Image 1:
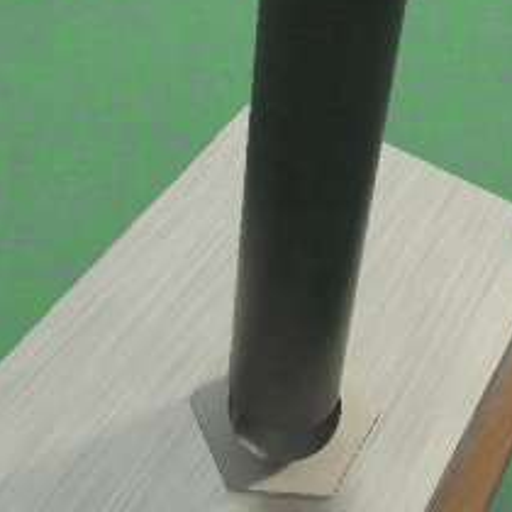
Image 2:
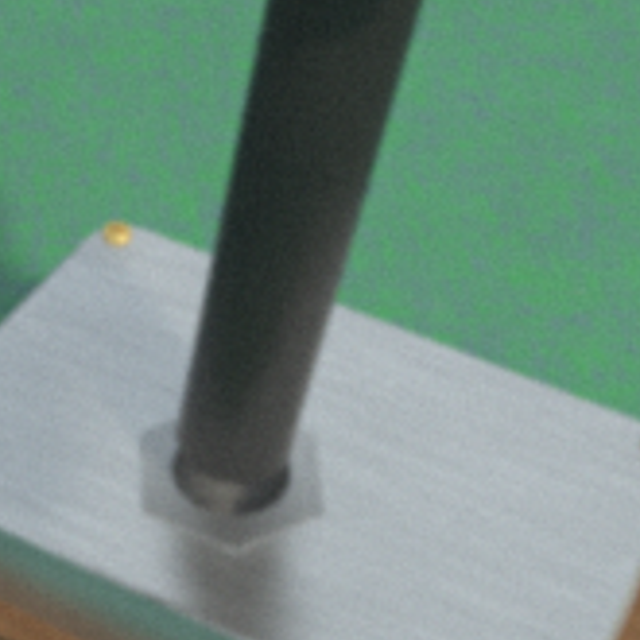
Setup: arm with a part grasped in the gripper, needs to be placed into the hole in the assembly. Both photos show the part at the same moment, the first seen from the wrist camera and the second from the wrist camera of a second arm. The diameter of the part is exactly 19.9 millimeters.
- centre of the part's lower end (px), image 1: [283, 380]
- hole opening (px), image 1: [284, 403]
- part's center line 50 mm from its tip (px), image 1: [310, 171]
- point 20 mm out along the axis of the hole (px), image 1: [285, 340]
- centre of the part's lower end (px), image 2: [233, 437]
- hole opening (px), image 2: [231, 469]
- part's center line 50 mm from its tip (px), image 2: [288, 219]
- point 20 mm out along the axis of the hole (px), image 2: [238, 386]
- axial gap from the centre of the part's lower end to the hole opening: 8 mm
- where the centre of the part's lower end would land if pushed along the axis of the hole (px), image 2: [231, 469]
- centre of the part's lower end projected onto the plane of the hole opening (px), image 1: [283, 404]

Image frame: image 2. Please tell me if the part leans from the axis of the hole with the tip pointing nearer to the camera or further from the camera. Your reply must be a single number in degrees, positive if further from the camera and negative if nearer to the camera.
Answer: +3.5

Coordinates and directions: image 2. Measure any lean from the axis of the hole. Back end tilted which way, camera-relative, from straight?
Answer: Toward the camera.

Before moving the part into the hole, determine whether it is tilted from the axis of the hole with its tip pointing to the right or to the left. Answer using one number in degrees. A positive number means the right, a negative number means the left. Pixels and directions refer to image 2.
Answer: -6.0
